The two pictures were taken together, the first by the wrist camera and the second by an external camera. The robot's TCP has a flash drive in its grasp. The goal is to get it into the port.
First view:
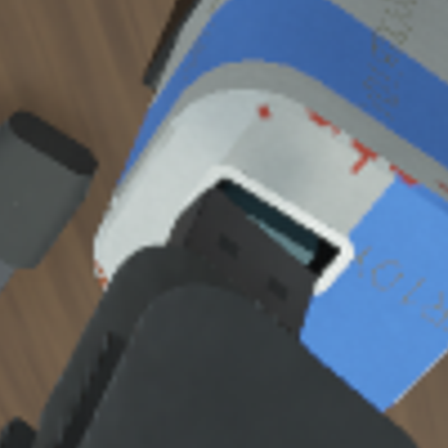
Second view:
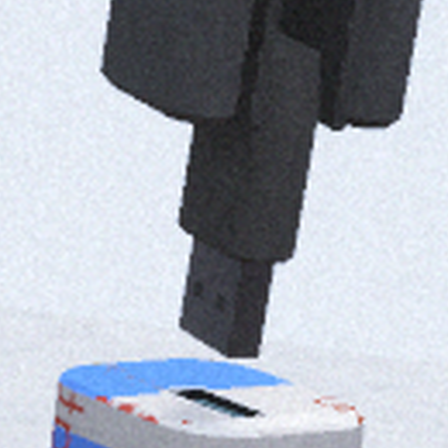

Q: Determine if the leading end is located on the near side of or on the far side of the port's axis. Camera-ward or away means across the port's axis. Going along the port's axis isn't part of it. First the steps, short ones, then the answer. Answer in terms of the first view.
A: The first view: leading end at [250, 245], port at [269, 231]
The second view: leading end at [218, 343], port at [217, 403]
Let g be the gap along the axis, d the offset away from the first view's camera, and s the offset to the right in the first view
s ≈ -1.3 mm
In the first view it looks 1.6 mm out along the axis: 0.58 g + 0.82 d + 0.01 s = 1.6
In the second view it looks 6.9 mm out along the axis: 0.97 g + 0.19 d + 0.11 s = 6.9
Solving: g = 8.0 mm, d = -3.7 mm
Answer: near side

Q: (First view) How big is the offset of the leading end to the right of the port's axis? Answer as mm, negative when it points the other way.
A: -1.3

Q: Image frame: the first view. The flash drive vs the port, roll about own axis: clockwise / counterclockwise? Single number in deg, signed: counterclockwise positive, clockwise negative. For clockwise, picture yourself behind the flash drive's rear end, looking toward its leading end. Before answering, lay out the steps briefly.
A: Across its leading end, its midline runs from [195, 197] to [303, 291]
Matched to the port, that would run from [188, 204] to [310, 284]
So it's rolled about 9° clockwise
Answer: -9

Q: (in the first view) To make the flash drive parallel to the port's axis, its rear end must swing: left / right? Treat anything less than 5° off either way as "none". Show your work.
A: Leading end at [250, 245]
10 mm back along its center line: [223, 313]
If it were straight, that would be at [230, 317]
The difference has a component of 8.3 px left
At about 12.96 px/mm, that's 8.3 / 12.96 = 0.6 mm
Its rear end leans asin(0.6 / 10) = 3° that way, so its leading end points right
Answer: none
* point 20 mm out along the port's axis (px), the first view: [233, 371]
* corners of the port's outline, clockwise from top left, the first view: [222, 172], [344, 249], [313, 285], [193, 212]
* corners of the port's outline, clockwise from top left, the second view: [167, 391], [200, 389], [268, 415], [234, 418]
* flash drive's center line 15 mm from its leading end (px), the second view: [239, 218]
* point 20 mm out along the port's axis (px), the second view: [237, 235]
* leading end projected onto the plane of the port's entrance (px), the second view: [210, 410]
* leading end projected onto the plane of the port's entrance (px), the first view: [264, 194]
